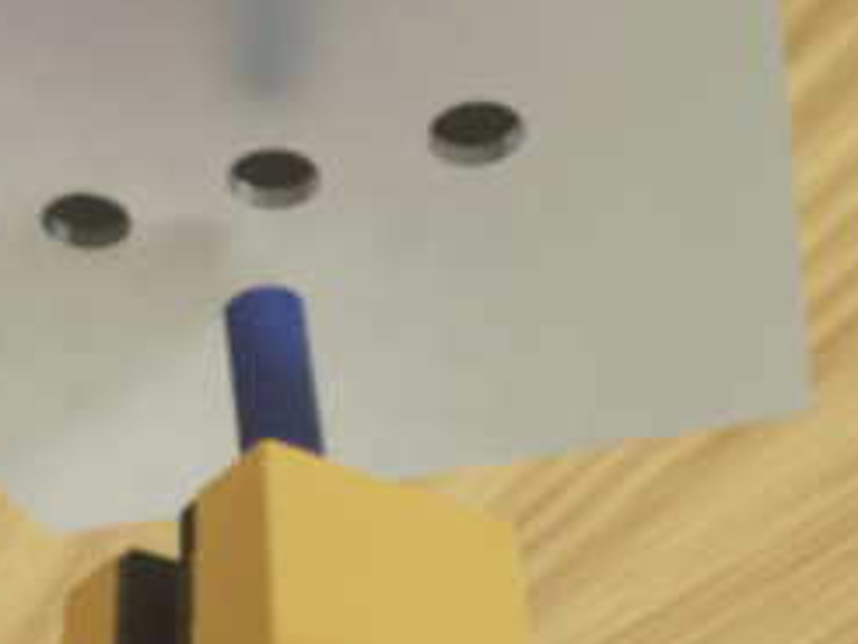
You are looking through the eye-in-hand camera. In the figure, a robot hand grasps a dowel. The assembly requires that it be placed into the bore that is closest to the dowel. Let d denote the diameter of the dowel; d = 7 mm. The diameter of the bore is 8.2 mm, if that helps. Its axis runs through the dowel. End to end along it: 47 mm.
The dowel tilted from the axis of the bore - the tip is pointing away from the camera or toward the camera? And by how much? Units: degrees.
toward, 1 deg
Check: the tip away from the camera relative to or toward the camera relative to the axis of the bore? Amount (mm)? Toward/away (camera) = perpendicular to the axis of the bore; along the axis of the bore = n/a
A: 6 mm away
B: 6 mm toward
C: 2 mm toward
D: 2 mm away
D
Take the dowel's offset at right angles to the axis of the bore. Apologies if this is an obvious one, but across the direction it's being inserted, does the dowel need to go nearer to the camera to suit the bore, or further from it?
nearer
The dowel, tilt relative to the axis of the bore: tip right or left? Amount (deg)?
left, 6 deg
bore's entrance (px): [273, 180]
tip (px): [263, 309]
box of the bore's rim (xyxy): [226, 148, 320, 210]
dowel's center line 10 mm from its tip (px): [276, 411]
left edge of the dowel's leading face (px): [222, 313]
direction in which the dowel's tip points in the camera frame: [-0.11, -0.90, 0.43]
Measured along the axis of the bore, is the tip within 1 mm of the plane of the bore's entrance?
no
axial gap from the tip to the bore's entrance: 12 mm
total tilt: 6 deg
